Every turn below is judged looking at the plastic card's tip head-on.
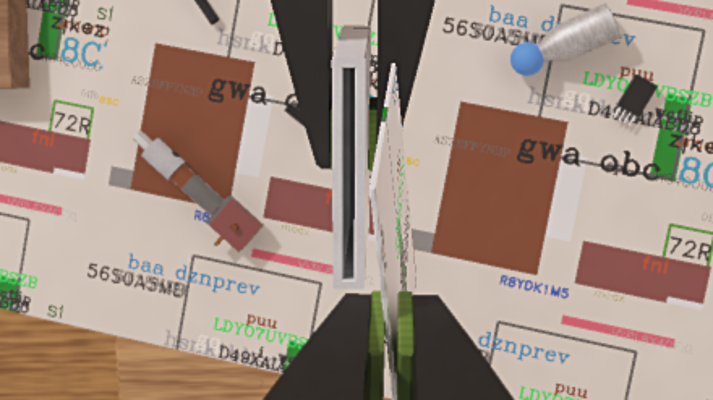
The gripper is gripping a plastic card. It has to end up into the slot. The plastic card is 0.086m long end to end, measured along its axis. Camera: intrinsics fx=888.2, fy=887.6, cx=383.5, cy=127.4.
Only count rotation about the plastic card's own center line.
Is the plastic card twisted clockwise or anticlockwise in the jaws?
Clockwise
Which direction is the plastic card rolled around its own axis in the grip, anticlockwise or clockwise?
Clockwise
